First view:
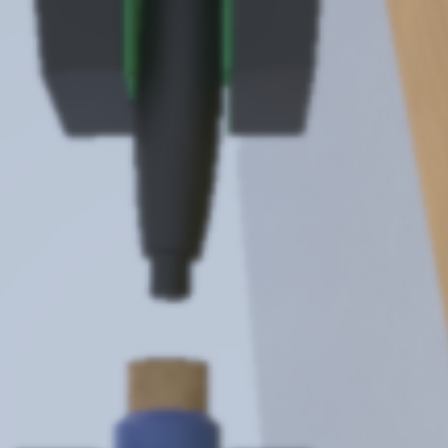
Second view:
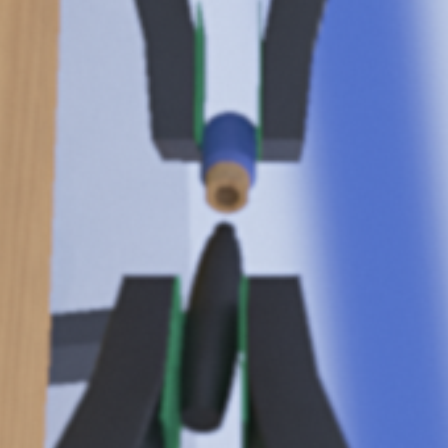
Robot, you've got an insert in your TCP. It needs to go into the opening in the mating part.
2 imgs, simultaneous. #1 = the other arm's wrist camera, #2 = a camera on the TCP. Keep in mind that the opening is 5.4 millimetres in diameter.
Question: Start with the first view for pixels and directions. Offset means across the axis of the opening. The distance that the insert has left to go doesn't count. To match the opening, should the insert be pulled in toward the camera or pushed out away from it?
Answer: Pulled in
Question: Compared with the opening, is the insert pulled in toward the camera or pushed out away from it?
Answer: Pushed out
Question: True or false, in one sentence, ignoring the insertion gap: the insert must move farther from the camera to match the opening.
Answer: False, it must not move farther from the camera.
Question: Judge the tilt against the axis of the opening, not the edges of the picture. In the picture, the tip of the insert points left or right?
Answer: left
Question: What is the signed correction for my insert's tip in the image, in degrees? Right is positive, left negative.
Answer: 2°
